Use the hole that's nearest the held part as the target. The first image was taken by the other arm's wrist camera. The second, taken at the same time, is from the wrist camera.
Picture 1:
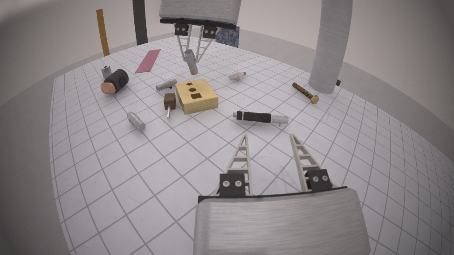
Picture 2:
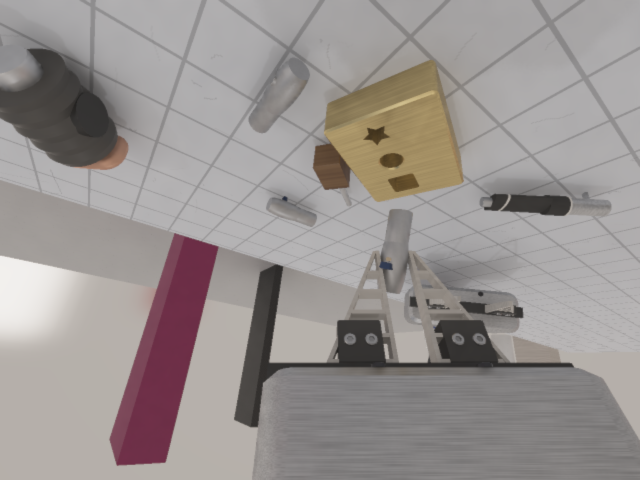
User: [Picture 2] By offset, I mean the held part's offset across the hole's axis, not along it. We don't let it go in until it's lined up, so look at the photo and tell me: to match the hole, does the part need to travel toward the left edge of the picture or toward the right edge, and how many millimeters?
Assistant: Toward the left edge, 4.4 mm
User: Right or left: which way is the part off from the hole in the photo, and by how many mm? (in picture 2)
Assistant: Right, 4.4 mm
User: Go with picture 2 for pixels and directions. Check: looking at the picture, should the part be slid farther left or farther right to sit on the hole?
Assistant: Farther left
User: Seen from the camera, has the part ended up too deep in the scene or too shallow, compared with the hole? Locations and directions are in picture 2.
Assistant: Too deep
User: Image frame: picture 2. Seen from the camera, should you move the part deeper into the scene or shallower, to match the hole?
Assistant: Shallower
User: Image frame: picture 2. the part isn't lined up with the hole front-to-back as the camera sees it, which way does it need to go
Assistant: forward, toward the camera
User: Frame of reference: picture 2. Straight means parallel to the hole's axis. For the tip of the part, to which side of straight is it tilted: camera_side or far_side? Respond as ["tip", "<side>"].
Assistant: ["tip", "camera_side"]
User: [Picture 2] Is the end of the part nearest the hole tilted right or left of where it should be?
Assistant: right
